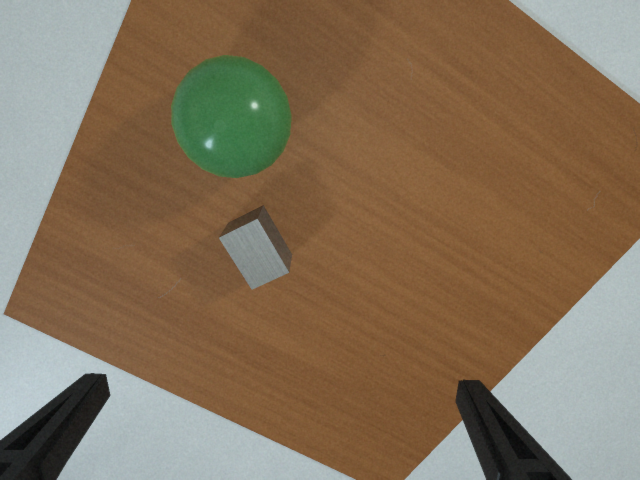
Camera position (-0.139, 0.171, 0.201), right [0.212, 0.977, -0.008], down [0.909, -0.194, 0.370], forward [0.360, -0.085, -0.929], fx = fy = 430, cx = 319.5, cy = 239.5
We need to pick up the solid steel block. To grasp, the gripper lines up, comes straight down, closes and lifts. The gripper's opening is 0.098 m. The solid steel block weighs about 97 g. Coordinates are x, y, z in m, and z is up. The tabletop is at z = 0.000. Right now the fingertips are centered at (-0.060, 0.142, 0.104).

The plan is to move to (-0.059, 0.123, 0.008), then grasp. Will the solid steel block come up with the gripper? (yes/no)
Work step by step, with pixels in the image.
Open fingertips: (162, 259) and (361, 263)
Their height above the table: 0.008 m
Way in: clear.
The fingers overlap it by 0.013 m from their tips.
Width at the pads: 0.023 m
Once gripped, the pads press on it about 10° from head-on.
Weight: about 97 g
Center of mass: (257, 246), 0.010 m horizontally from the middle of where it's gripped
The pads can hold that.
Answer: yes

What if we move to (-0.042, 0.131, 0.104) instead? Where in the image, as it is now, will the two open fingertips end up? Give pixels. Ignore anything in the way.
(96, 437) and (424, 443)

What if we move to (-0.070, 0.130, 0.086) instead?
(88, 327) and (398, 333)

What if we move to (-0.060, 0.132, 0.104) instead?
(73, 390) and (418, 396)

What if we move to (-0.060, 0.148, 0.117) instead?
(107, 415) and (496, 422)
